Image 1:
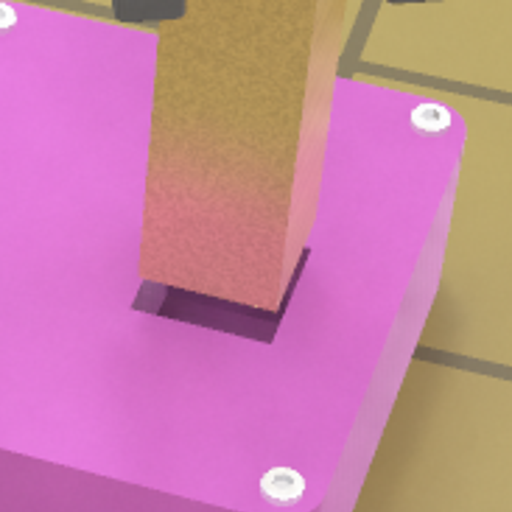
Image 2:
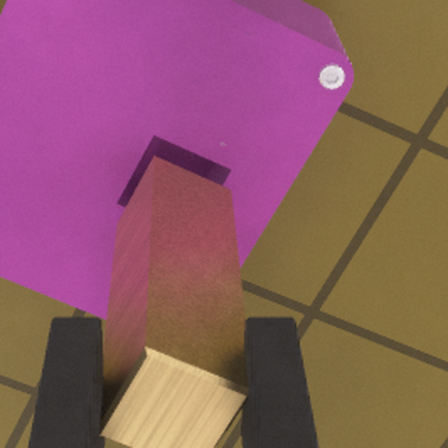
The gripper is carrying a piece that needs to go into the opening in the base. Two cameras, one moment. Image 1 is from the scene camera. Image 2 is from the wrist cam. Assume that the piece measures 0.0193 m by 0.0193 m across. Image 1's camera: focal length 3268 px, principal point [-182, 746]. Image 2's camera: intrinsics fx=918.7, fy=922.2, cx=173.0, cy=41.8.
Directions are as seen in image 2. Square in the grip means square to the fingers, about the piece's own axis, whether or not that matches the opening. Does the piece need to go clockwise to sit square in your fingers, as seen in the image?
No
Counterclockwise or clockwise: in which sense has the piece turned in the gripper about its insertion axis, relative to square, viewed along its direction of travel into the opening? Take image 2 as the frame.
Clockwise
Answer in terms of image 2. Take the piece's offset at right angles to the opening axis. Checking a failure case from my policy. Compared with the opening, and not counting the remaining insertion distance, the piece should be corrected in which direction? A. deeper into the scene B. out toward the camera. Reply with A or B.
B
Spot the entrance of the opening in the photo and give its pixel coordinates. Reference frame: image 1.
[221, 278]
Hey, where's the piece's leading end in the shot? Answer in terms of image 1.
[226, 252]
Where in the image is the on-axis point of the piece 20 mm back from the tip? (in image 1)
[239, 139]
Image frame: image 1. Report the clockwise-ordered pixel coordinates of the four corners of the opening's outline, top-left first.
[173, 214], [311, 248], [271, 344], [129, 308]
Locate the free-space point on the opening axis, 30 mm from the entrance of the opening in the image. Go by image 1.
[240, 109]
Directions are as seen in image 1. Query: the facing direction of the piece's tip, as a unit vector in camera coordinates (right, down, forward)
[0.01, 0.62, 0.78]
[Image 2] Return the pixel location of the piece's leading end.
[173, 204]
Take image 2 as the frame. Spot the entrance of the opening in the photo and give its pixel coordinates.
[173, 186]
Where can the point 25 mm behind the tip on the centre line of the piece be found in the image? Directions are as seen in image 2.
[173, 269]
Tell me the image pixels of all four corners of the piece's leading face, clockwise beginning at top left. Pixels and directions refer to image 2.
[155, 158], [226, 189], [190, 249], [122, 219]
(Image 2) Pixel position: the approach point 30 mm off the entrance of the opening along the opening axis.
[173, 261]
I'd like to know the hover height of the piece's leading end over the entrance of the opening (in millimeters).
5.9
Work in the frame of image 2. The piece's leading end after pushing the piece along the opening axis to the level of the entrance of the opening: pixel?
[173, 191]
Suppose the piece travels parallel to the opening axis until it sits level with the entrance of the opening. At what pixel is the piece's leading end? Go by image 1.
[223, 284]
